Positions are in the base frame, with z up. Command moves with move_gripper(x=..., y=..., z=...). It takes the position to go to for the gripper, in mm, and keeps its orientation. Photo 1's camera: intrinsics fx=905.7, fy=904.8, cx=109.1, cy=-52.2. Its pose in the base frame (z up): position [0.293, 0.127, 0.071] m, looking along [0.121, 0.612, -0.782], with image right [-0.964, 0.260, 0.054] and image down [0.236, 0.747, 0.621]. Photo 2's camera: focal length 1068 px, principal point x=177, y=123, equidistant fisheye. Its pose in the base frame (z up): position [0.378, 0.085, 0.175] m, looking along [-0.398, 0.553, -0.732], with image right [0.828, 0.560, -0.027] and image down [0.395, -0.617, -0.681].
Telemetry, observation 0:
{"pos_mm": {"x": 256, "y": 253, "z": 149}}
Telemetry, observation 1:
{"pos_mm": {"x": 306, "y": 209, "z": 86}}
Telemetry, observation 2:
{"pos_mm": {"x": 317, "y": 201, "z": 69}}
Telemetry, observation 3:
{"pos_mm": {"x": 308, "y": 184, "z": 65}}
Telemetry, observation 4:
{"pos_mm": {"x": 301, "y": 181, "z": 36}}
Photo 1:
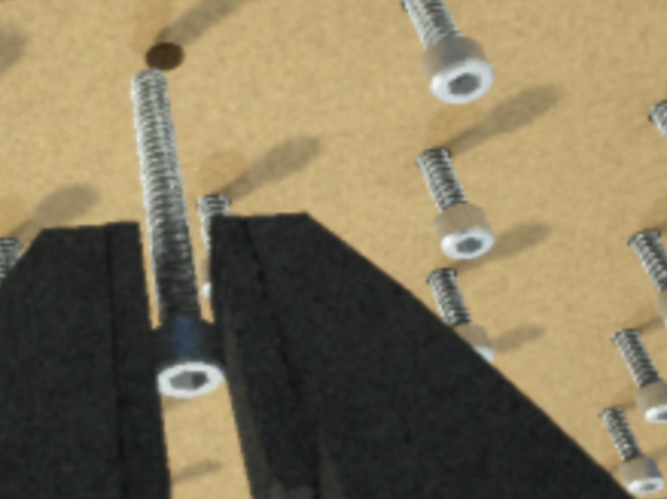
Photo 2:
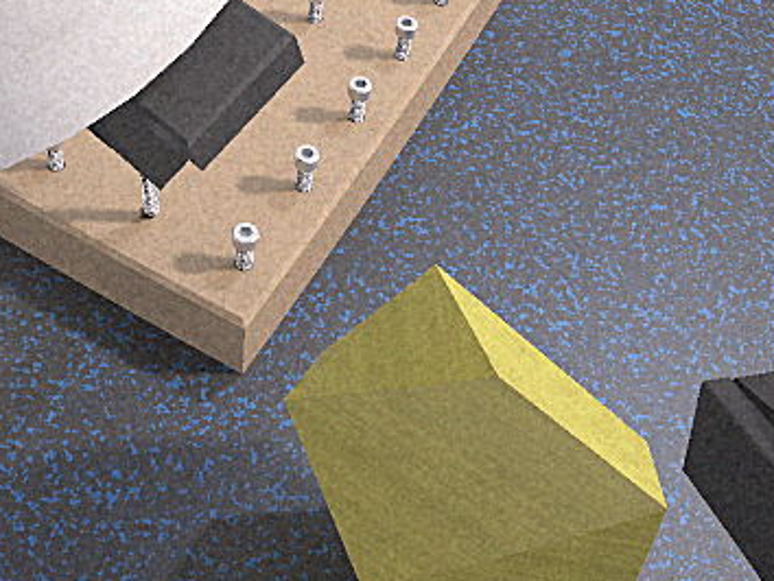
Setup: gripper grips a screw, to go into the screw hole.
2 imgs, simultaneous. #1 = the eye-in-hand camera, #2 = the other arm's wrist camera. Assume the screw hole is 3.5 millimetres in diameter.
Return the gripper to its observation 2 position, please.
move_gripper(x=317, y=201, z=69)
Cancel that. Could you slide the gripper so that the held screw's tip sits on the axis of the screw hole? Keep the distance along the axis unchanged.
move_gripper(x=299, y=181, z=36)
